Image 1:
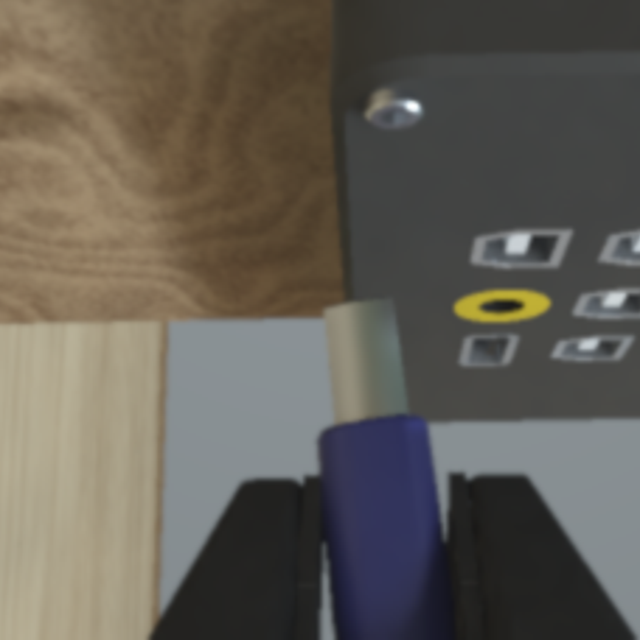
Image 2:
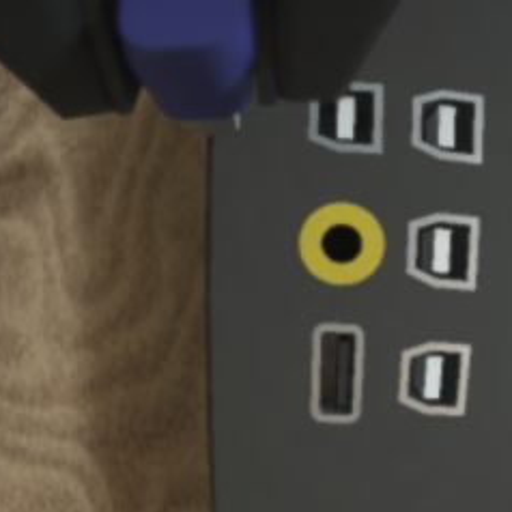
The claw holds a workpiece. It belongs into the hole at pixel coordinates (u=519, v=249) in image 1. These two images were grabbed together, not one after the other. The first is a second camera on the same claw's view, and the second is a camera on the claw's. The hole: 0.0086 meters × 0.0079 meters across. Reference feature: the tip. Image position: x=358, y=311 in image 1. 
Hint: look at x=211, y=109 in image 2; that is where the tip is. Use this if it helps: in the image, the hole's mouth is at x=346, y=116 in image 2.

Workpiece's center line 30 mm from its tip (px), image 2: x=187, y=20
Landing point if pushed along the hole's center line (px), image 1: x=357, y=254
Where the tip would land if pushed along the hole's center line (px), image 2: x=219, y=120
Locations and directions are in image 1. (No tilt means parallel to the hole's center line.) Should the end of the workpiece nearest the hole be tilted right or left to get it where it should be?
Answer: right
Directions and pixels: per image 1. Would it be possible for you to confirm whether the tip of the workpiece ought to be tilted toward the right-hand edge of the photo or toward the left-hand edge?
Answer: It ought to be tilted toward the right-hand edge.
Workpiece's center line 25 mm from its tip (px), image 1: x=388, y=577
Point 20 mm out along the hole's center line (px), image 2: x=354, y=71
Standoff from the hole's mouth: 6.4 mm
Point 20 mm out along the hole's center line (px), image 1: x=539, y=443
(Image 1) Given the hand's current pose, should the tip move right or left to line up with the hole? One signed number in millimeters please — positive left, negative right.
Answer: -17.9
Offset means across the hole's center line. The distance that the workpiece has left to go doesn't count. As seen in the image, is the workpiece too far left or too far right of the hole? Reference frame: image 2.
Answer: Too far left
